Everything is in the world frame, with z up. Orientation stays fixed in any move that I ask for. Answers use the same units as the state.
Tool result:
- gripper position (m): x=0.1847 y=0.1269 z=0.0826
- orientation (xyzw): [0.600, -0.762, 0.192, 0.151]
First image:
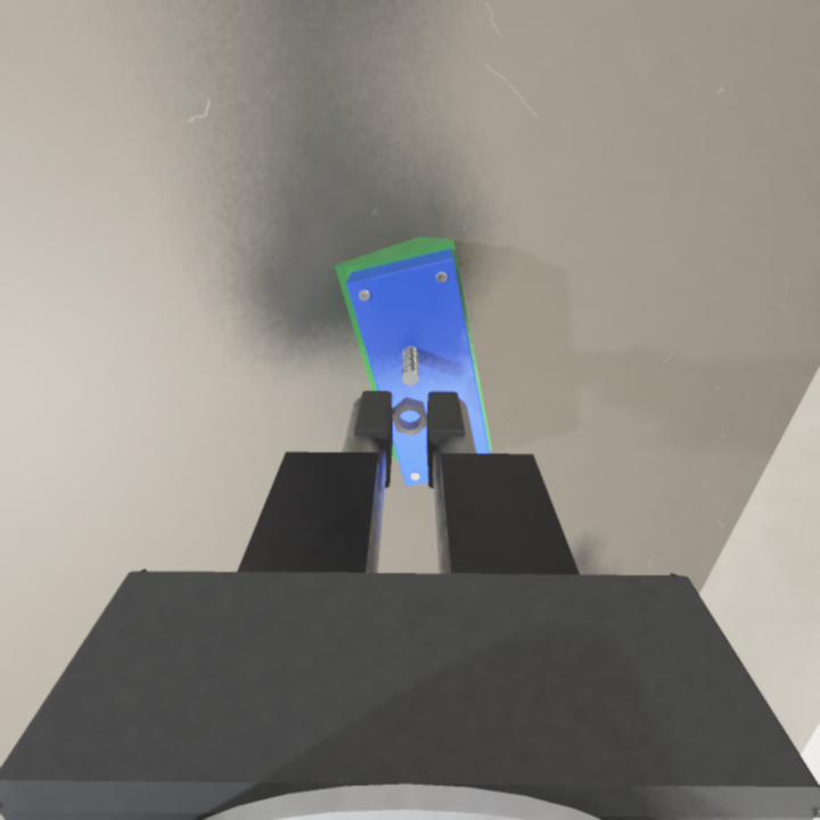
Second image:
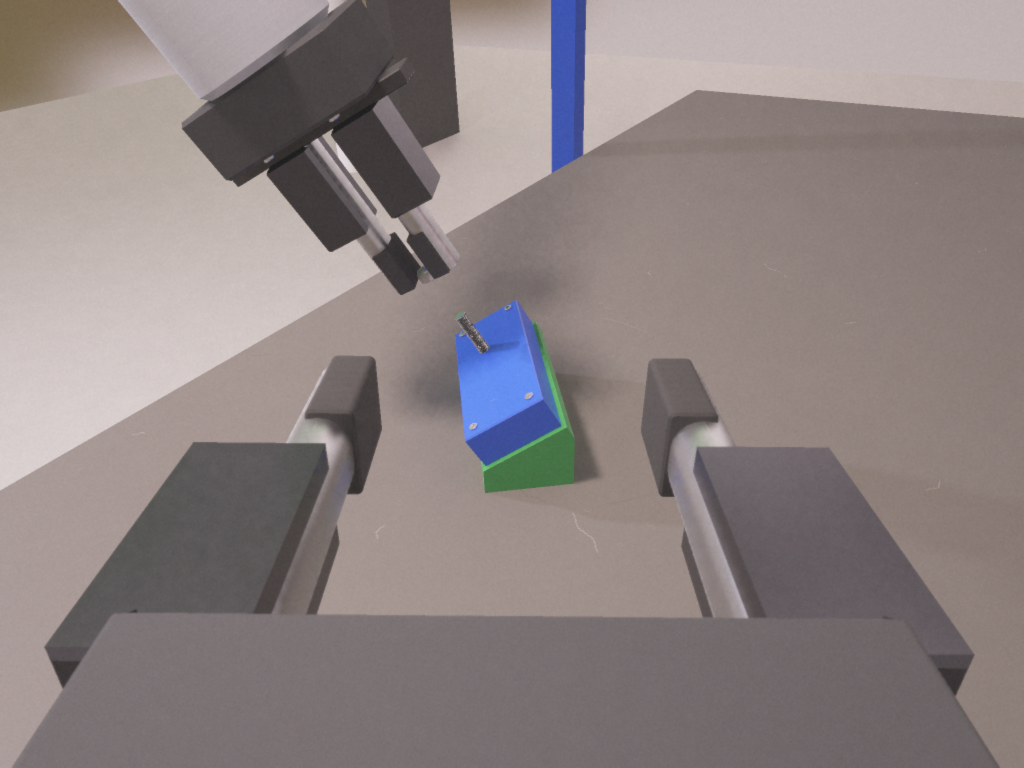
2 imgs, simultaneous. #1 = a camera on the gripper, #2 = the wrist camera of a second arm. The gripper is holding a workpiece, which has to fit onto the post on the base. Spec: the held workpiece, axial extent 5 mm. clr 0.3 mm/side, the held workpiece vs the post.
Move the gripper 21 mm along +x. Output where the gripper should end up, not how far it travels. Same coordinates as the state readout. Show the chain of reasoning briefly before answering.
Now at x=0.1847 y=0.1269 z=0.0826
Move by x=0.0210 y=0.0000 z=0.0000
x: 0.1847 + 0.0210 = 0.2057
y: 0.1269 + 0.0000 = 0.1269
z: 0.0826 + 0.0000 = 0.0826
=> x=0.2057 y=0.1269 z=0.0826

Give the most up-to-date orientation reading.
[0.600, -0.762, 0.192, 0.151]
